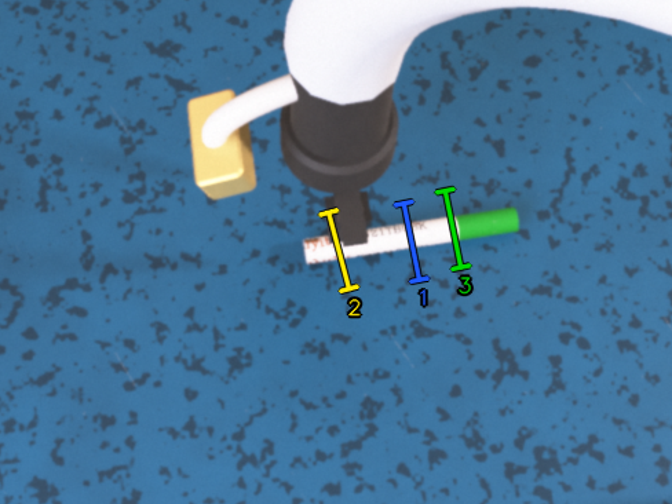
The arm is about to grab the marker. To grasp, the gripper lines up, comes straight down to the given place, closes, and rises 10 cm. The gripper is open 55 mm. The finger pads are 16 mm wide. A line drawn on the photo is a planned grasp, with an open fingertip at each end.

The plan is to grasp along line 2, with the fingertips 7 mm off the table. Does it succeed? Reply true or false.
true
